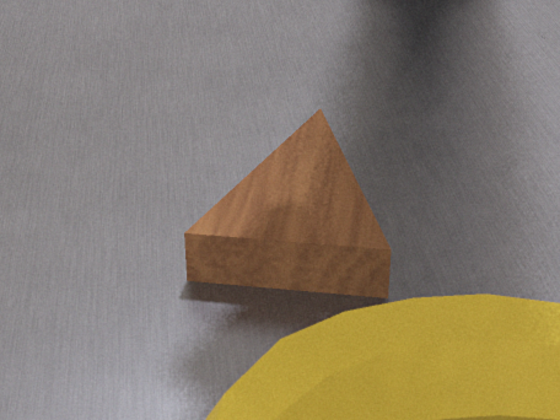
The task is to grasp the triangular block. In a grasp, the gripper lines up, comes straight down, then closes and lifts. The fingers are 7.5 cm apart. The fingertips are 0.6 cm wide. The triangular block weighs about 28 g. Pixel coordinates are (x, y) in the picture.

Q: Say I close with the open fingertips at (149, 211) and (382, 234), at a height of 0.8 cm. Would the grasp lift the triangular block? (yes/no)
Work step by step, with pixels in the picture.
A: Way in: clear.
The fingers overlap it by 0.9 cm from their tips.
Width at the pads: 4.7 cm
Once gripped, the pads press on it about 20° from head-on.
Weight: about 28 g
Center of mass: (299, 213), 0.6 cm horizontally from the middle of where it's gripped
The pads can hold that.
Answer: yes
